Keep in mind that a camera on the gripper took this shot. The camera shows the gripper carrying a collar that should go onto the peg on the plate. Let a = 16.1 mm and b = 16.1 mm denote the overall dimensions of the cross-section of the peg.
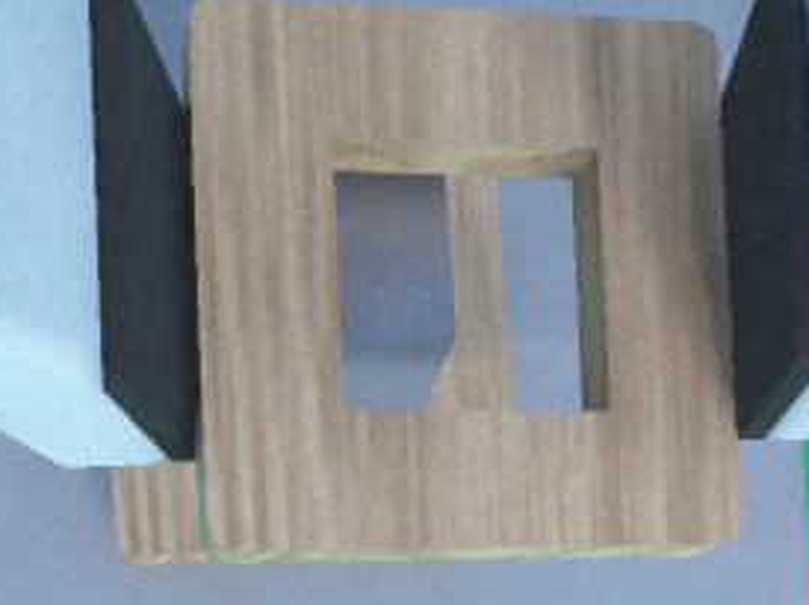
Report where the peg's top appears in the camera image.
[327, 219]

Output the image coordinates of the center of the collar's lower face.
[452, 302]

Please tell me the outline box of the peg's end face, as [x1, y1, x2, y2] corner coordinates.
[196, 97, 456, 343]

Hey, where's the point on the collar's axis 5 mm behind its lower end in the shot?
[468, 283]

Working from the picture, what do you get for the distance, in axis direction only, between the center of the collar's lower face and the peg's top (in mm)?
1.8 mm

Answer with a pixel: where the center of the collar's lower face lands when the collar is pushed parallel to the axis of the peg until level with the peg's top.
[449, 309]

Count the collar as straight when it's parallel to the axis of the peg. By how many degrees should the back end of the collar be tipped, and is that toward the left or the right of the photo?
5°, toward the left.

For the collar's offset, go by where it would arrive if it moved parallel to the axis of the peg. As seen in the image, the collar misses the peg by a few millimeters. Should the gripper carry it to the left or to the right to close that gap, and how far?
To the left, 9.3 mm

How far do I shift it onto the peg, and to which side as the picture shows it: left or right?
9.3 mm to the left

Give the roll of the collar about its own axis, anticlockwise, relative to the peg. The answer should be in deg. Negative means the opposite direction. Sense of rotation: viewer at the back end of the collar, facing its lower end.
-2

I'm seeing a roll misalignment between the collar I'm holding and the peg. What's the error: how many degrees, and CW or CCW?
2° CW

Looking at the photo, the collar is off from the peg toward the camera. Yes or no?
Yes

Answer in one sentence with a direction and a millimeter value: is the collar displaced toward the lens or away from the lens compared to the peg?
It is displaced 3.5 mm toward the lens.

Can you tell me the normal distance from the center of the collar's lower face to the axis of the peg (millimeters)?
9.9 mm
